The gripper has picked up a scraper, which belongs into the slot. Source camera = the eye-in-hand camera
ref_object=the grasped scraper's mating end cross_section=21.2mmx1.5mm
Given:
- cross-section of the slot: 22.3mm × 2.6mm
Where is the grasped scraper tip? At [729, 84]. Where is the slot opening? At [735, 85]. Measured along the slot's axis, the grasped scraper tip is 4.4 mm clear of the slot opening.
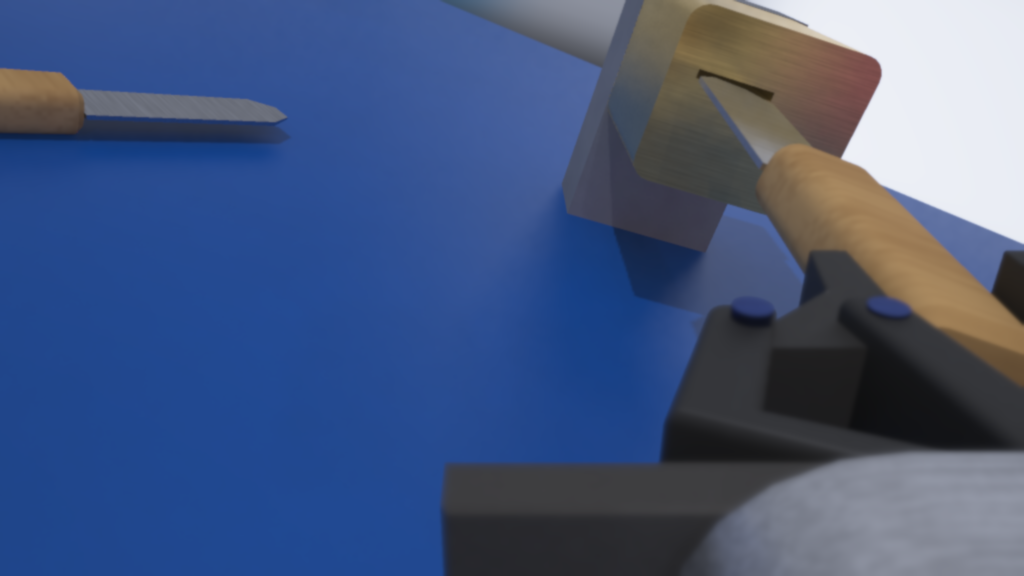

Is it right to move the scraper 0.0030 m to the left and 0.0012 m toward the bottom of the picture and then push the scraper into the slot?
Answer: Not yet. That move goes the wrong way. Swing the scraper's rear end 4° toward the top of the picture, pivoting on its tip. Twist it 3° anticlockwise, as seen from its rear end. Move the scraper 0.0030 m to the right and 0.0012 m toward the bottom of the picture. Then slide it straight in.
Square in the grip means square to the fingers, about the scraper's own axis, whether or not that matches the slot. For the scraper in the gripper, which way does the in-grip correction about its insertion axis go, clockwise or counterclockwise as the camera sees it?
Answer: counterclockwise
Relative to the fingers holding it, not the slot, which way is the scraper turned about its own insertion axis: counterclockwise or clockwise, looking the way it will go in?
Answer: Clockwise
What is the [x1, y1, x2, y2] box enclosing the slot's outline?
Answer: [695, 68, 774, 101]
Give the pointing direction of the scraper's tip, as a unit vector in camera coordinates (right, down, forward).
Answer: [0.01, -0.51, 0.86]
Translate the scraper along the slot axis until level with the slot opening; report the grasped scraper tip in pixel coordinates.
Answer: [725, 81]
